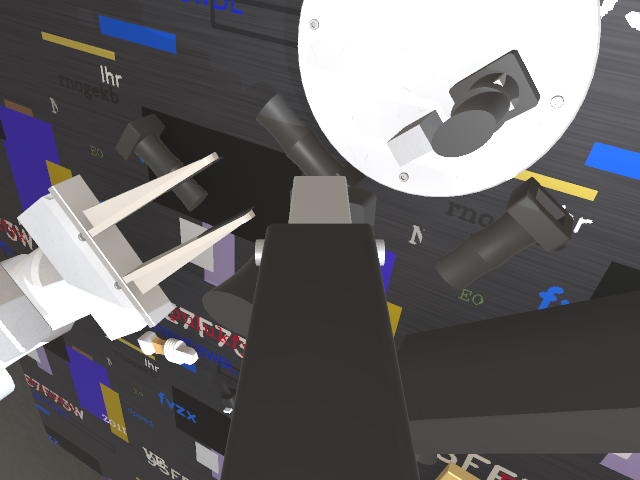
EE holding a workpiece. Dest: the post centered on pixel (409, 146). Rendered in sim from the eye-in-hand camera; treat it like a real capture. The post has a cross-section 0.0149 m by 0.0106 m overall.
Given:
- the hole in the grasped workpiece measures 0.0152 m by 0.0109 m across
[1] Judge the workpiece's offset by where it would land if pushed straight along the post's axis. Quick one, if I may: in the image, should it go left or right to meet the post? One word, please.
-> right
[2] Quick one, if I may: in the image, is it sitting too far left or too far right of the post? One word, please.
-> left
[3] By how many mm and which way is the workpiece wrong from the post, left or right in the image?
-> 8 mm left
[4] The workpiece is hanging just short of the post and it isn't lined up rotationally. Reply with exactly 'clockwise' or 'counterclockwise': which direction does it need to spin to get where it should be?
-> counterclockwise
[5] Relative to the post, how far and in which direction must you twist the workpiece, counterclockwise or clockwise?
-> Twist it 38° counterclockwise.
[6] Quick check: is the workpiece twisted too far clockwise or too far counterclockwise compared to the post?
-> clockwise
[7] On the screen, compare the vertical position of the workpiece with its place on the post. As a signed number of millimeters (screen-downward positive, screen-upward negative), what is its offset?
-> +9 mm
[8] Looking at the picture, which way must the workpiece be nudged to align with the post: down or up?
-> Up
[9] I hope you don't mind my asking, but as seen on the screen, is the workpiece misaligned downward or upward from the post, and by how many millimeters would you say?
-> Downward, 9 mm
